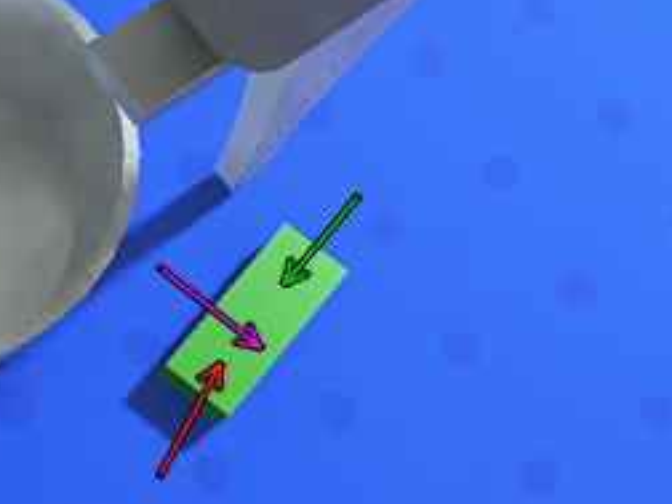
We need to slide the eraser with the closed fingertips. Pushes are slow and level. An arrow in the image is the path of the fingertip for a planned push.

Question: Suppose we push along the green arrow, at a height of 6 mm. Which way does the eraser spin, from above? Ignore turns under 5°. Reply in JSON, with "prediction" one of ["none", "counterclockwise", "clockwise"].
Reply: {"prediction": "none"}
